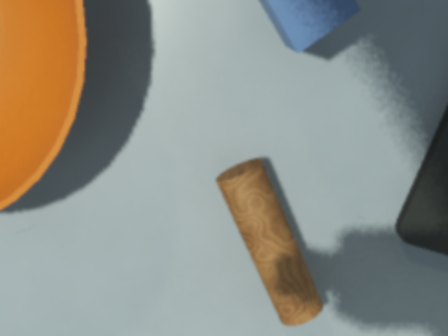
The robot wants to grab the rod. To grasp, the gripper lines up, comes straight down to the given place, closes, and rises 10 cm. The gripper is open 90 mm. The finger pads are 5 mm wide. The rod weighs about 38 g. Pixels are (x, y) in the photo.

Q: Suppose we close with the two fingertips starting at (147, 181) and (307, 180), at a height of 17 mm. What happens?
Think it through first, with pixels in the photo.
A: Way in: clear.
The fingers overlap it by 11 mm from their tips.
They meet a corner or a slope.
That's too steep for friction to hold.
Answer: It slips out as the fingers close.
